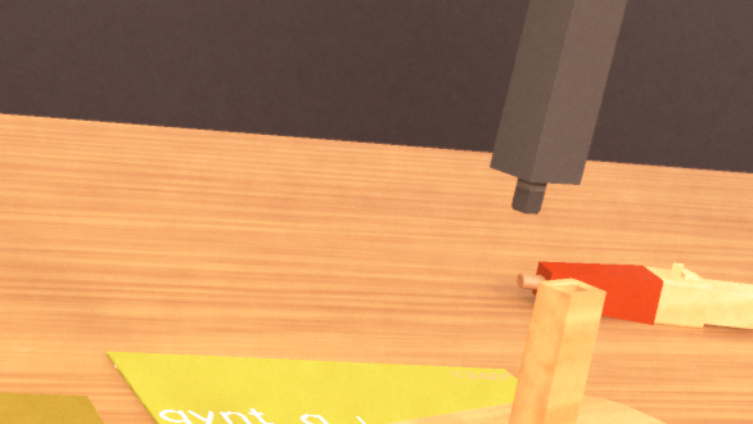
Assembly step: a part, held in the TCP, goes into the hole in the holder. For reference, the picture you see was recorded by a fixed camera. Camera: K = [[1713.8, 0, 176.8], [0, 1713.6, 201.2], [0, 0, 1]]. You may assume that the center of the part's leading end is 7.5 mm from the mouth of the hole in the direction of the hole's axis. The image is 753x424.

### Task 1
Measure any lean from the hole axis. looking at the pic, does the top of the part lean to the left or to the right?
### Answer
right
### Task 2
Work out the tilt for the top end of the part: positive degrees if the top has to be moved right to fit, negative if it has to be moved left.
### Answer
-1.9°
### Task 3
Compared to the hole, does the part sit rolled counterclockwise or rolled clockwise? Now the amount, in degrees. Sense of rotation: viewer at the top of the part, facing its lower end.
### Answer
clockwise, 1.7°
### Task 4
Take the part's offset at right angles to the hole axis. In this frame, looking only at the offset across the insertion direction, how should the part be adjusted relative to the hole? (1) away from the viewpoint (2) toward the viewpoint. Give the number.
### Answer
2
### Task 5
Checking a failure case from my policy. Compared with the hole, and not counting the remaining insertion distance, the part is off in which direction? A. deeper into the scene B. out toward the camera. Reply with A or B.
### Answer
A
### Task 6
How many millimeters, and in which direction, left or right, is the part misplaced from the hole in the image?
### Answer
7.9 mm, left
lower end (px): (526, 211)
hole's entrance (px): (572, 286)
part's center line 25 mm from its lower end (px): (572, 26)
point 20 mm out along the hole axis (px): (605, 137)
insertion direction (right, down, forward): [-0.15, 0.96, 0.24]
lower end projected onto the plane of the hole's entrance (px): (514, 265)
